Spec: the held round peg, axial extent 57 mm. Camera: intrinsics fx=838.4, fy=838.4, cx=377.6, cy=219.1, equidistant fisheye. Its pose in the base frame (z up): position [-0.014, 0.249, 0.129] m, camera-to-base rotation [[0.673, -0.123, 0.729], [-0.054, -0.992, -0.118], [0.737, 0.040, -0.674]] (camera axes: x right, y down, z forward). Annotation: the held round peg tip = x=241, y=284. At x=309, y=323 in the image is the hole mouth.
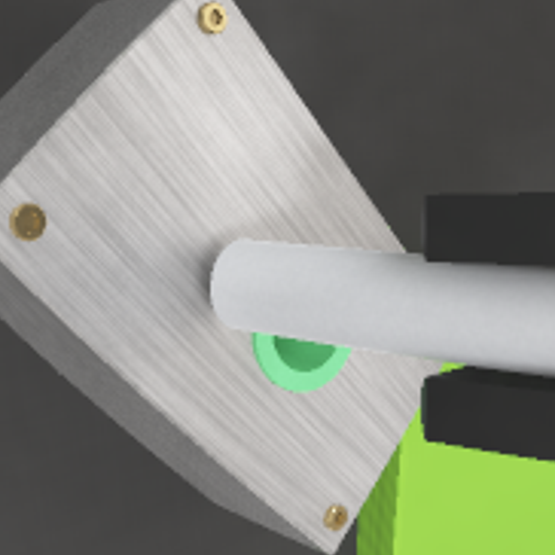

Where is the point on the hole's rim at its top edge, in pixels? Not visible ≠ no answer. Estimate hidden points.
x=317, y=275
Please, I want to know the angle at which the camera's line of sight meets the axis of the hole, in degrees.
43.8°
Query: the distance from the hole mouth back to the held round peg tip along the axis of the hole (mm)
4.1 mm
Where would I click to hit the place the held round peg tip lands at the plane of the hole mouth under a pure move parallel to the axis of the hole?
x=223, y=281
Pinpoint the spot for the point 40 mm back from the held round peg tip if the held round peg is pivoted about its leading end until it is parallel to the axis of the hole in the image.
x=481, y=320
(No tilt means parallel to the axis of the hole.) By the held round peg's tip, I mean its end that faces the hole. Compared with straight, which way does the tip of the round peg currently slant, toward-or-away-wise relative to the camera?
Toward the camera
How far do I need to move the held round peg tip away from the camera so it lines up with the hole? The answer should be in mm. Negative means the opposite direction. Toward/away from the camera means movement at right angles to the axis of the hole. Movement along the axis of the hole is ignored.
17.9
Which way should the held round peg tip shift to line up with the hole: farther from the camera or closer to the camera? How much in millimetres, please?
Farther, 17.9 mm
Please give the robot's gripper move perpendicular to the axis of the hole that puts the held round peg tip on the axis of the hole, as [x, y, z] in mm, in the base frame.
[15.7, -9.4, 0.0]
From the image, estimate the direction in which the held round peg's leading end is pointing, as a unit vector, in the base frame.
[-0.18, 0.03, -0.98]
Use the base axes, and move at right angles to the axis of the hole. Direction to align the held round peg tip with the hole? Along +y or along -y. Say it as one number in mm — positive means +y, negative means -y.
-9.4
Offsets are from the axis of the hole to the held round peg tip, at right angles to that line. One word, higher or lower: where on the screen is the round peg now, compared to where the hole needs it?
higher
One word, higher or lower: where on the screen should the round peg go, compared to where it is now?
lower
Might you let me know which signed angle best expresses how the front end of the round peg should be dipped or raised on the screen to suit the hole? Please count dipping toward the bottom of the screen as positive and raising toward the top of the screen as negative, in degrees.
-1.6°
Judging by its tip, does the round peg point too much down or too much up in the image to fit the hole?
down
